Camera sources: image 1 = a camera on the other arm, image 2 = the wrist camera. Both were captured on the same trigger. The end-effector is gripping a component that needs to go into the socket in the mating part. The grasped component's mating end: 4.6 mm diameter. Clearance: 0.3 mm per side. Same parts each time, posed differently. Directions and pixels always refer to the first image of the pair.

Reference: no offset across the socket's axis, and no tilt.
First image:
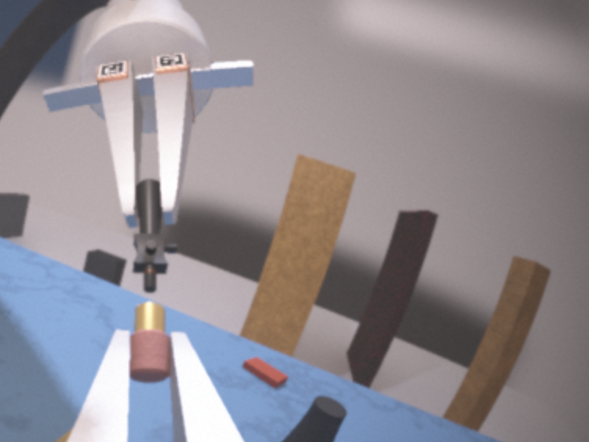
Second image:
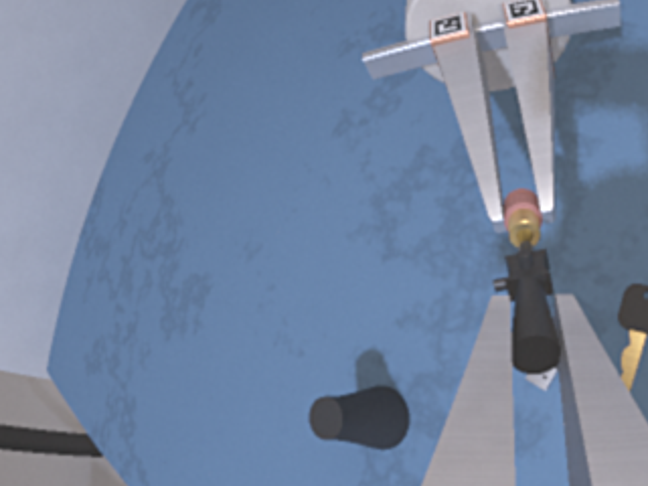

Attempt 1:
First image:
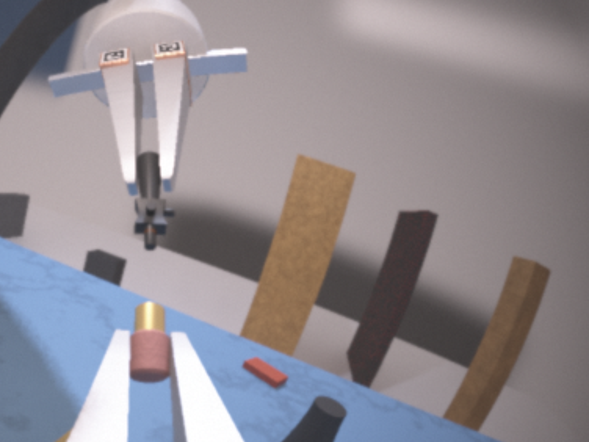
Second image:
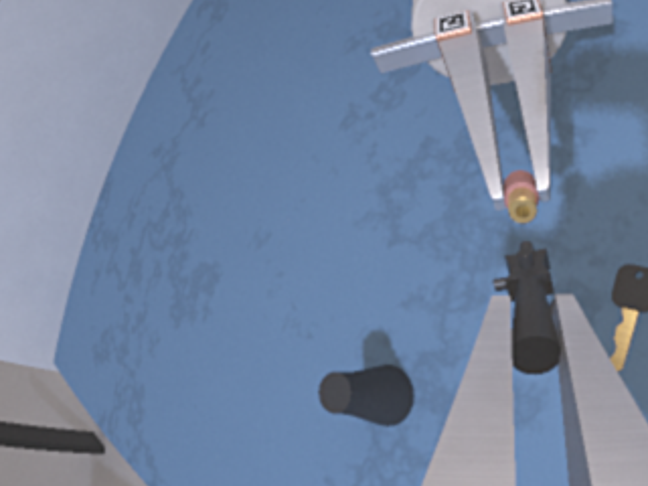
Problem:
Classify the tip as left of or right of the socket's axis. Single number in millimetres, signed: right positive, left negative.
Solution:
0.0

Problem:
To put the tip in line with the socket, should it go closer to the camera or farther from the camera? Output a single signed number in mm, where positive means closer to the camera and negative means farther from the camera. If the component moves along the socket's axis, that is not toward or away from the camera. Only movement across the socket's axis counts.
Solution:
-0.1

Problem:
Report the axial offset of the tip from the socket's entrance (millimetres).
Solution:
25.3 mm

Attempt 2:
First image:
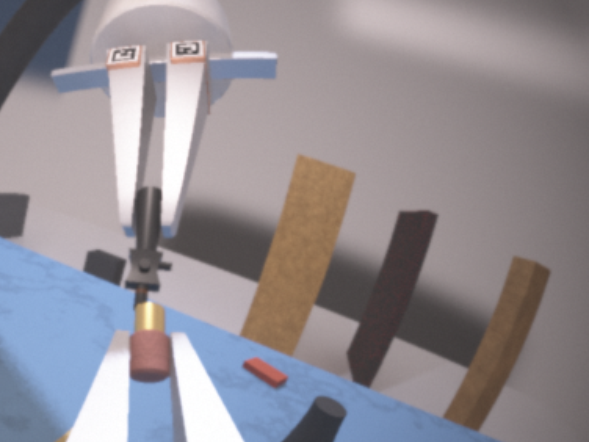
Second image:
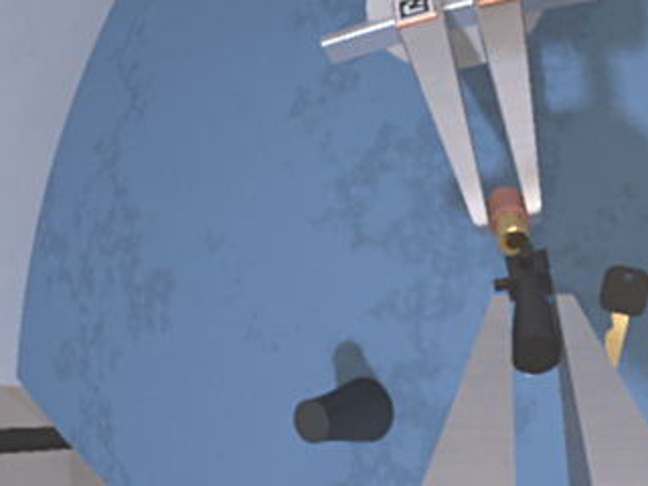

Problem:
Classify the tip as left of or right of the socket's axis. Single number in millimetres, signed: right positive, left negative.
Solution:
-3.4

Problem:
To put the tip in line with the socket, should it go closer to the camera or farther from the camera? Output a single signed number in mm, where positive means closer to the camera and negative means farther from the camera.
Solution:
2.2

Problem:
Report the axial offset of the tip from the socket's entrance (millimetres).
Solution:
0.5 mm

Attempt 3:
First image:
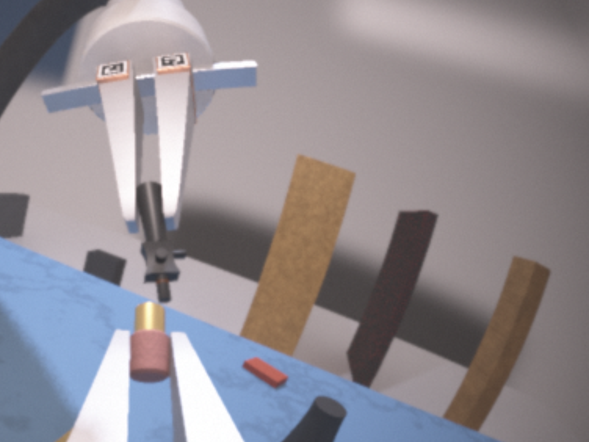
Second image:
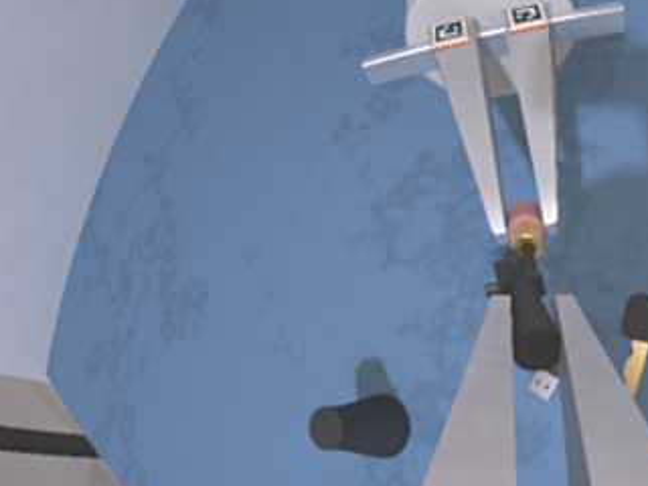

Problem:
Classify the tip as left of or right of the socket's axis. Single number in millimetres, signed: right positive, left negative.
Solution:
5.0

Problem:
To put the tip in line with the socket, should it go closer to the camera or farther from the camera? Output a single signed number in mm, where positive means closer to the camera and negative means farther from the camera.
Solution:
-0.5

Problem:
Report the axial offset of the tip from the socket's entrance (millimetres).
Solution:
2.9 mm

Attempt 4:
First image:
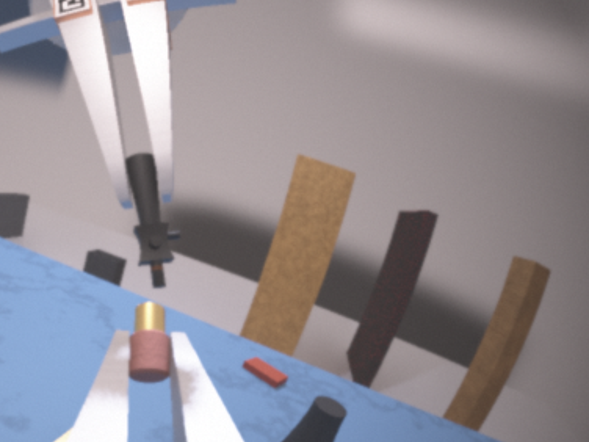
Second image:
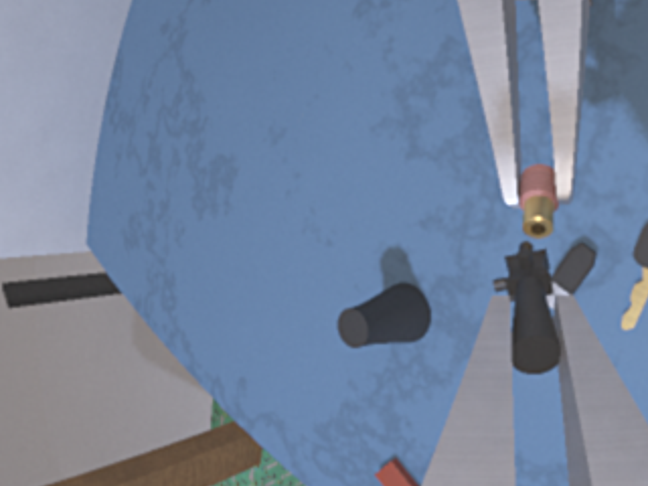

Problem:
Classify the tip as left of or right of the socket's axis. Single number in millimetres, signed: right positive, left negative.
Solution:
3.3

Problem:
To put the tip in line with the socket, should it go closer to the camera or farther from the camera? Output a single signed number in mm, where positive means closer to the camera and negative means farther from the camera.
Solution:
-0.9

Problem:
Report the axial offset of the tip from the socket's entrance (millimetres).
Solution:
7.8 mm

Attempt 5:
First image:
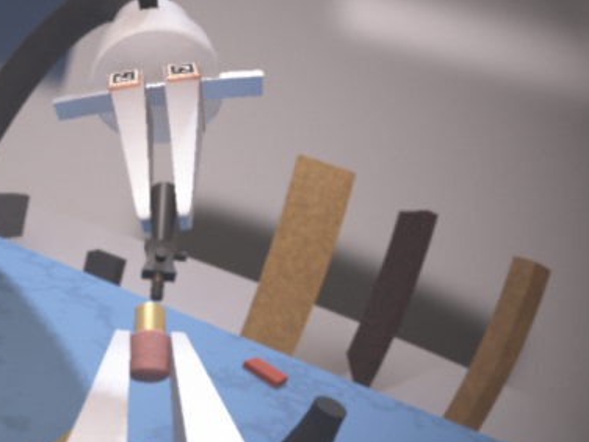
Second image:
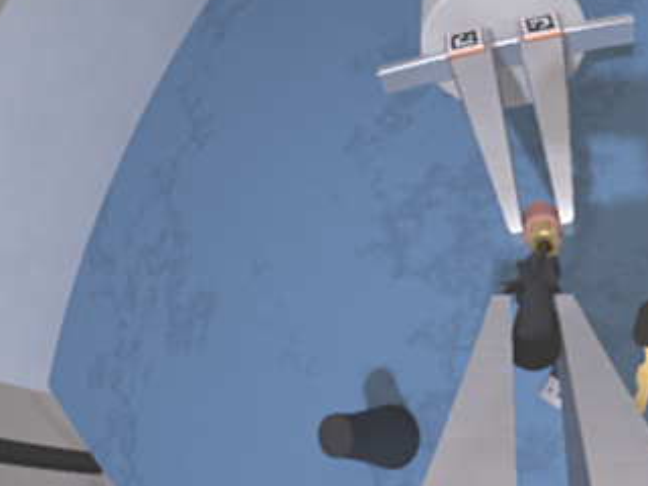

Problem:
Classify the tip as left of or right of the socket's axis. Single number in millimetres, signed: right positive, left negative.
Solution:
2.2

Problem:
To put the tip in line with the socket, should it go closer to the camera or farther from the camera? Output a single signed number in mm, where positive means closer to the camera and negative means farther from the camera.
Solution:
0.6

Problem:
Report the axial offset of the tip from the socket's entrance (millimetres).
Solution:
4.3 mm
